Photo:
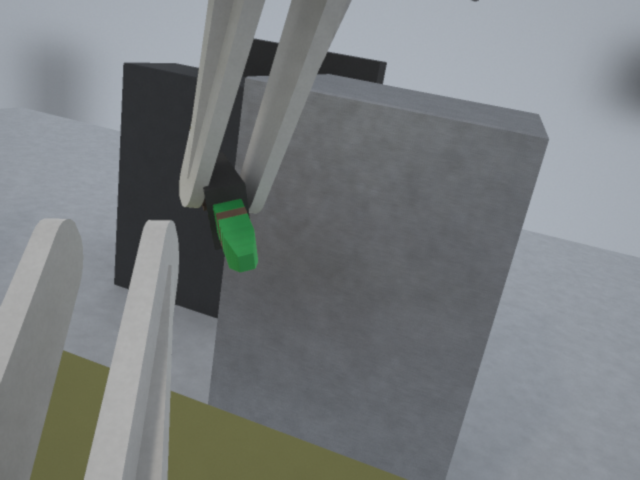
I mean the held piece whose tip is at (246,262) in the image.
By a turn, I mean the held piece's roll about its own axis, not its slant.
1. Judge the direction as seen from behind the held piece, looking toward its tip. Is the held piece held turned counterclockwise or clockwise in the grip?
Clockwise
